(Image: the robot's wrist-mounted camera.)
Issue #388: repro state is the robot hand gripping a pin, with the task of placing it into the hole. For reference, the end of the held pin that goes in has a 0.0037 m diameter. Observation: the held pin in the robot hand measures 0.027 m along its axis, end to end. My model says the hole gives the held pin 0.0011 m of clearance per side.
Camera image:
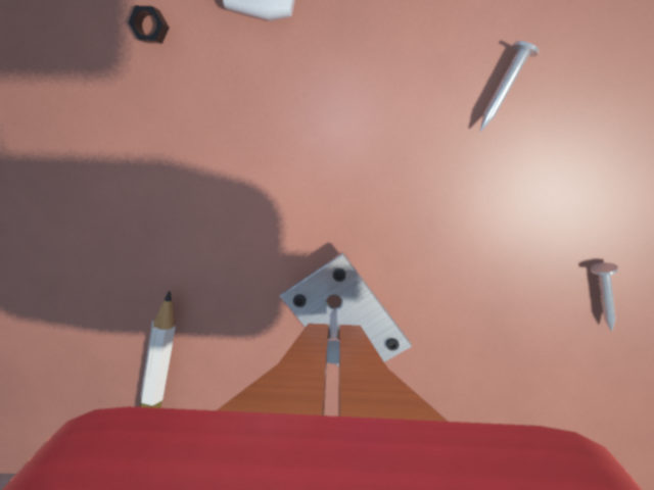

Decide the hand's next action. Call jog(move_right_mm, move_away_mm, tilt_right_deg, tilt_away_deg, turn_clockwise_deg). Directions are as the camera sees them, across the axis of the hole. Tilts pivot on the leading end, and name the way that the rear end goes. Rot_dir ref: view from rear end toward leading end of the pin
jog(-0.4, -0.6, 0, 0, 0)
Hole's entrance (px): (333, 302)
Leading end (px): (335, 308)
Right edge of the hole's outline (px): (341, 303)
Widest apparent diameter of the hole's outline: 16 px
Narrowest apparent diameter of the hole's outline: 14 px
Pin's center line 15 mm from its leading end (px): (334, 330)
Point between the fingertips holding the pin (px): (333, 333)
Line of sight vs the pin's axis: 27.8°
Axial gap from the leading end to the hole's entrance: 3.0 mm
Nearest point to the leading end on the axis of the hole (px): (333, 306)
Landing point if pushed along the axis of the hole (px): (335, 304)
